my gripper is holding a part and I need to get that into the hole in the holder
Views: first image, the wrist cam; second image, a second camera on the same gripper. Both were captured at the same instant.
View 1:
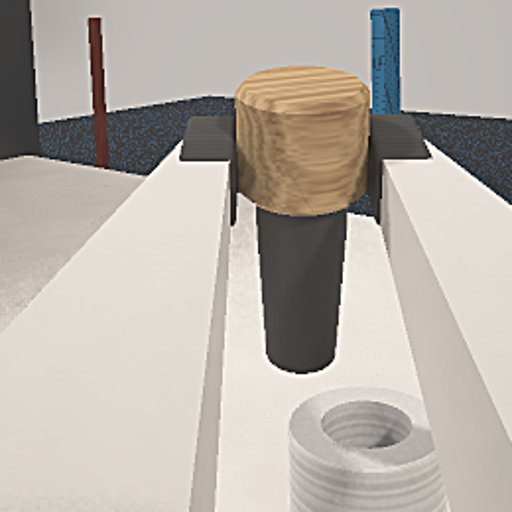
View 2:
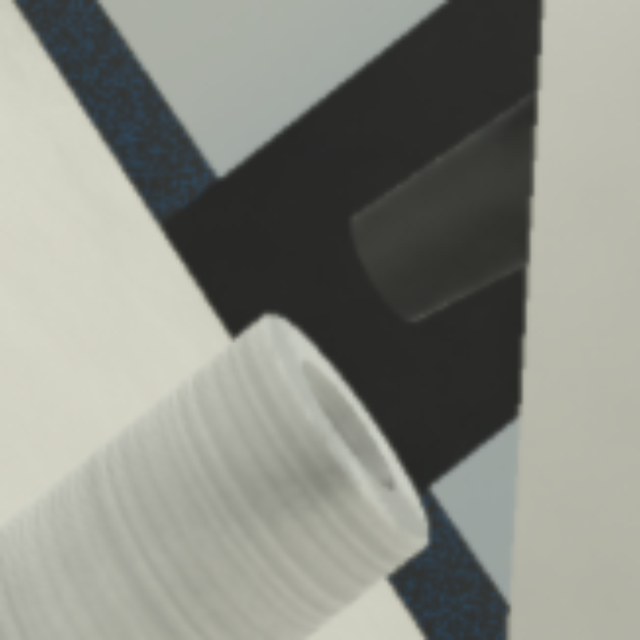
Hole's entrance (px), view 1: (366, 423)
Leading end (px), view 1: (300, 351)
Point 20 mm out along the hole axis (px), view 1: (363, 287)
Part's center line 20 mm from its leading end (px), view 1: (301, 225)
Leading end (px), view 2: (383, 268)
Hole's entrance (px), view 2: (348, 423)
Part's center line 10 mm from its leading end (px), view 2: (483, 208)
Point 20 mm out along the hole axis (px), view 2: (533, 277)
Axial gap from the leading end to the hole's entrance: 10.6 mm
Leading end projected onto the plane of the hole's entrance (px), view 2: (283, 347)
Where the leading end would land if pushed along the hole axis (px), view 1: (302, 422)
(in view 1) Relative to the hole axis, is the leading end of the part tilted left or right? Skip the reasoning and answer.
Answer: Left
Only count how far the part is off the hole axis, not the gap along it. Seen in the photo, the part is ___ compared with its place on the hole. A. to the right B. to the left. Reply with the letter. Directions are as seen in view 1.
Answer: B
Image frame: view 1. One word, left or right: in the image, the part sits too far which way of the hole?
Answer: left
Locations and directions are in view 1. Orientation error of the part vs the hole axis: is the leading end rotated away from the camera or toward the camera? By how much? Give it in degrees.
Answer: 12 degrees away
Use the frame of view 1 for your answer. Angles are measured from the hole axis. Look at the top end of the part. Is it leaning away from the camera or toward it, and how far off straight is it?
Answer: Toward the camera, 12 degrees
